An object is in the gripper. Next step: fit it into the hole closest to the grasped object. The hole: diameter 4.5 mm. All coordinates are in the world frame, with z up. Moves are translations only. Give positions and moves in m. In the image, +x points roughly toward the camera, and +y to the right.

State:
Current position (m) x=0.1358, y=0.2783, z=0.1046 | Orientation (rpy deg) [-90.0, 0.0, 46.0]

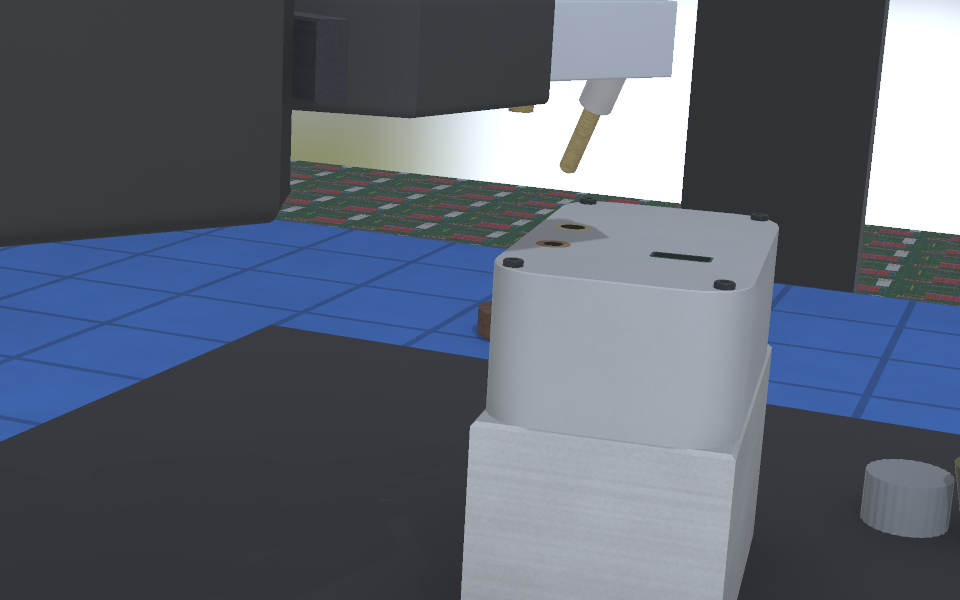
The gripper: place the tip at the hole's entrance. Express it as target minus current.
x=0.0014, y=-0.0018, z=-0.0169
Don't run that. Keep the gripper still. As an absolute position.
x=0.1358, y=0.2783, z=0.1046
